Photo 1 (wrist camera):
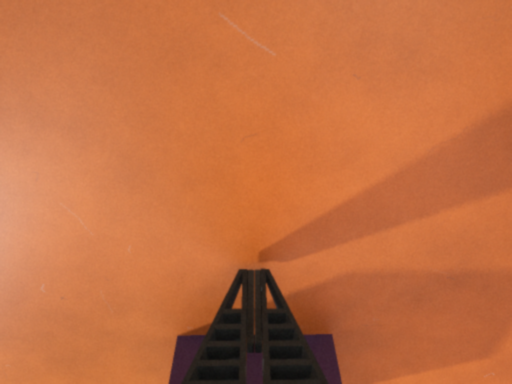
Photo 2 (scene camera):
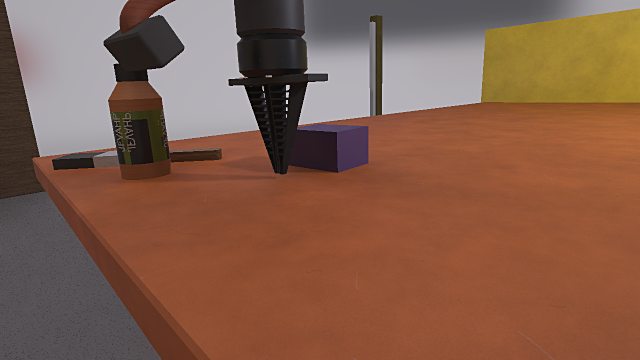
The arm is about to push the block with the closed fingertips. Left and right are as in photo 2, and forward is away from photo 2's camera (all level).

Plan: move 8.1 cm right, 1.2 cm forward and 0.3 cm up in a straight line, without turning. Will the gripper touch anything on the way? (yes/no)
yes
